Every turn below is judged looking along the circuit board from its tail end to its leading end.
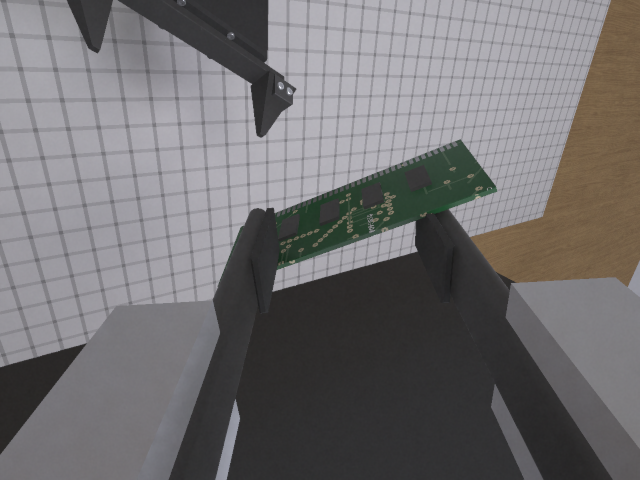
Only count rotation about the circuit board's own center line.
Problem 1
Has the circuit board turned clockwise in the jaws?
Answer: No
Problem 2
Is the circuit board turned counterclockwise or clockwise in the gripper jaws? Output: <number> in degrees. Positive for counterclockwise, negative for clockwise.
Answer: +21
